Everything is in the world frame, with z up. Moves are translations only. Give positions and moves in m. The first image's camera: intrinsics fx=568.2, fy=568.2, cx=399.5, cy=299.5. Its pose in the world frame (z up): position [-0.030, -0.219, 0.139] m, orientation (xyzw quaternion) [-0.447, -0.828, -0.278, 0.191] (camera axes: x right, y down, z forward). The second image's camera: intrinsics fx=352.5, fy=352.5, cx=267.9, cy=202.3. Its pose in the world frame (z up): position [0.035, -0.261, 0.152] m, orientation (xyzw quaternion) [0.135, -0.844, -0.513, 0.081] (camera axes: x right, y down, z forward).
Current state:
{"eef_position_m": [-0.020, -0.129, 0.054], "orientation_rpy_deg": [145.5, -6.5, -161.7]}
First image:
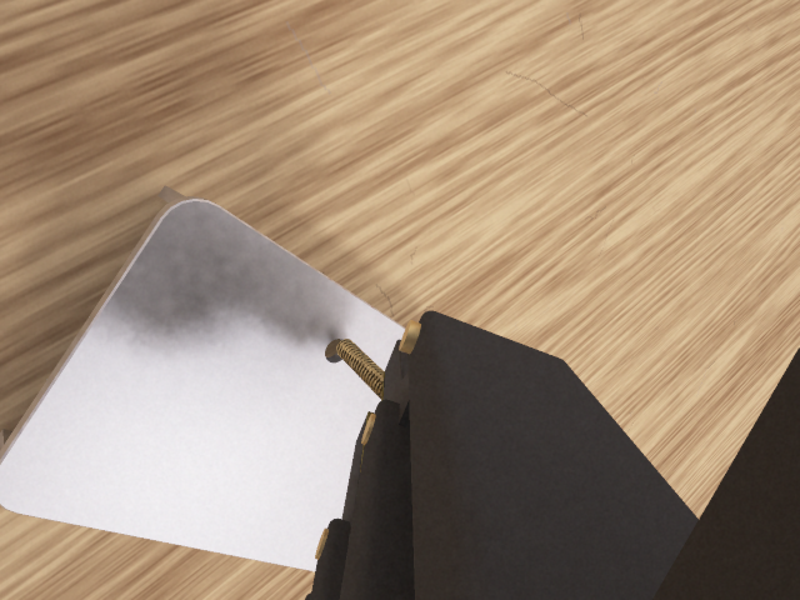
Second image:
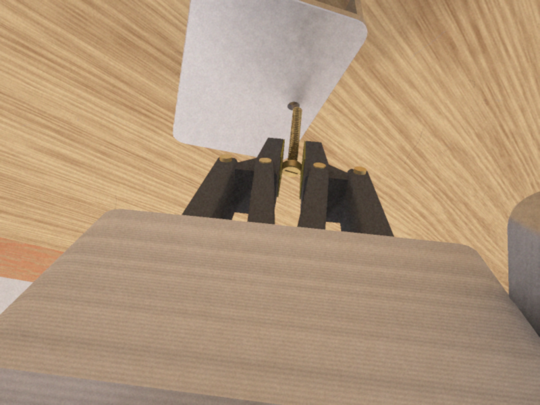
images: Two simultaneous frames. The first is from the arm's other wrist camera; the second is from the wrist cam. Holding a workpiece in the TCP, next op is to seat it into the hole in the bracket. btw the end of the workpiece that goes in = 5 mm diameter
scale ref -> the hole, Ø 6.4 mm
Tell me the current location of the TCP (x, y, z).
[-0.020, -0.129, 0.054]
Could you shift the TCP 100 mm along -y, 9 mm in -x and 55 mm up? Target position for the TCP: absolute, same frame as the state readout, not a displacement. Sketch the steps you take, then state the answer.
Now at [-0.020, -0.129, 0.054]
Move by [-0.009, -0.100, 0.055]
x: -0.020 - 0.009 = -0.029
y: -0.129 - 0.100 = -0.229
z: 0.054 + 0.055 = 0.109
Final answer: [-0.029, -0.229, 0.109]
